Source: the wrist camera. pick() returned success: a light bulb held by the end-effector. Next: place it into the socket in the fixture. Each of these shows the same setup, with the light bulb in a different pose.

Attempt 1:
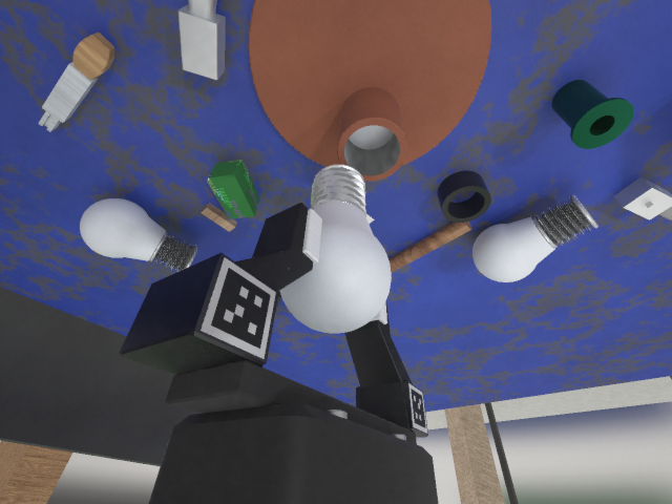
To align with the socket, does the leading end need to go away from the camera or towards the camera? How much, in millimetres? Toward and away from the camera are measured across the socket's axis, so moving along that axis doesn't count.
Towards, 10.4 mm
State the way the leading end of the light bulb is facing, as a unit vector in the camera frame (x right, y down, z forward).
[0.04, -0.79, 0.62]

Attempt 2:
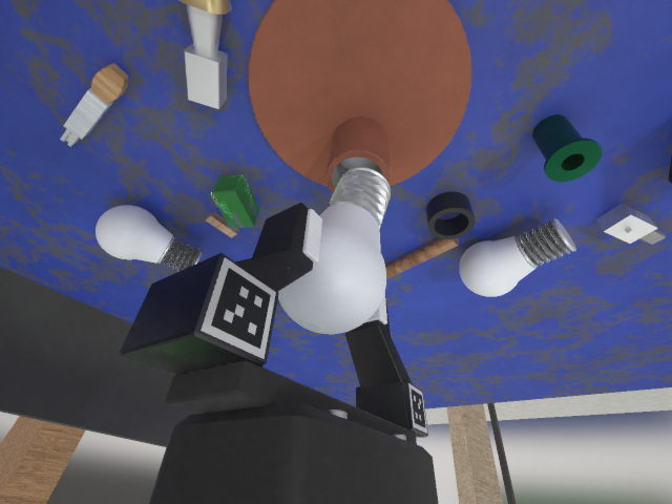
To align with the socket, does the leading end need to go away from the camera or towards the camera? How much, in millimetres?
Away, 5.9 mm
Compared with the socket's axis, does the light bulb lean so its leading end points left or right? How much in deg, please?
Right, 13°
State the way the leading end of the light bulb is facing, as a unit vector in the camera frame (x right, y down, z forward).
[0.30, -0.76, 0.57]
